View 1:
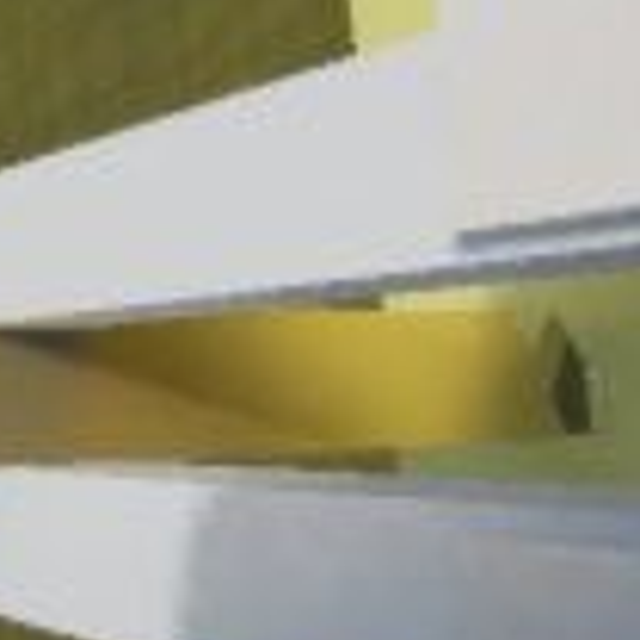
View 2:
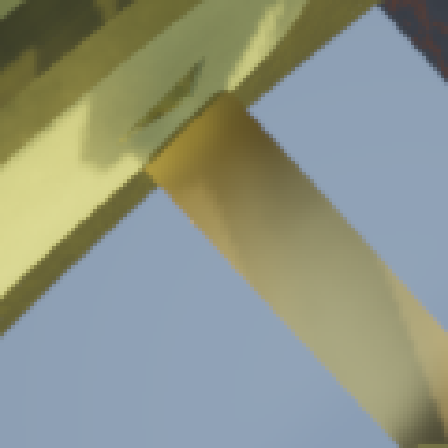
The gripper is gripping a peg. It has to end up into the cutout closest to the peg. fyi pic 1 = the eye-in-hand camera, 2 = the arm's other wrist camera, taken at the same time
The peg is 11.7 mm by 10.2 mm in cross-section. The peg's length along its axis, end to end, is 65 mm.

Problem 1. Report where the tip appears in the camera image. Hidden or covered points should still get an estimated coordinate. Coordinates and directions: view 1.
(522, 394)

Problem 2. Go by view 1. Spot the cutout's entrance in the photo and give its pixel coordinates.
(557, 390)

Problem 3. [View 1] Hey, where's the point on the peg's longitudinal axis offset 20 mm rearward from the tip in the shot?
(335, 401)

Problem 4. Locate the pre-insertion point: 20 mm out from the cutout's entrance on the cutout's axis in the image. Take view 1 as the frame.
(376, 397)

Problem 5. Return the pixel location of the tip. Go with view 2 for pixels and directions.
(188, 123)

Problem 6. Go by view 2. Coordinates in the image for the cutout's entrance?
(170, 99)

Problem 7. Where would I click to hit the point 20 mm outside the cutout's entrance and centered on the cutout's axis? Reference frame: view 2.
(300, 242)

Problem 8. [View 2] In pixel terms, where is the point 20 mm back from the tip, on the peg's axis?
(316, 265)

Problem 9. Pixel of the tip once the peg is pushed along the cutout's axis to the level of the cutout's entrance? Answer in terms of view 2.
(170, 103)

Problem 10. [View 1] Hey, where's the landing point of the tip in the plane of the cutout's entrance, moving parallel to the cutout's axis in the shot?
(545, 393)

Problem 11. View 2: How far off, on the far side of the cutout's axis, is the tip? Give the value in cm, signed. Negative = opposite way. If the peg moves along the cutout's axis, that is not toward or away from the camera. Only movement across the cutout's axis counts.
0.1

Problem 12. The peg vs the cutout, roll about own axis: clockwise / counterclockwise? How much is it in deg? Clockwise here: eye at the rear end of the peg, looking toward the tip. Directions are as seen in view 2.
6 degrees clockwise

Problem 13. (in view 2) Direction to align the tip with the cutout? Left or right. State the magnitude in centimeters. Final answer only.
0.0 cm

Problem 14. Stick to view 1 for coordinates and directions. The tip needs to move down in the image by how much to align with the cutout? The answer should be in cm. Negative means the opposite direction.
0.0

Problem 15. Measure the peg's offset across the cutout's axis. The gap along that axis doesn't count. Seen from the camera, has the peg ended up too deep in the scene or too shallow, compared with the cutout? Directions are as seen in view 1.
Too deep

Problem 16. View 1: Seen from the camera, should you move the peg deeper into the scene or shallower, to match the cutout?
Shallower
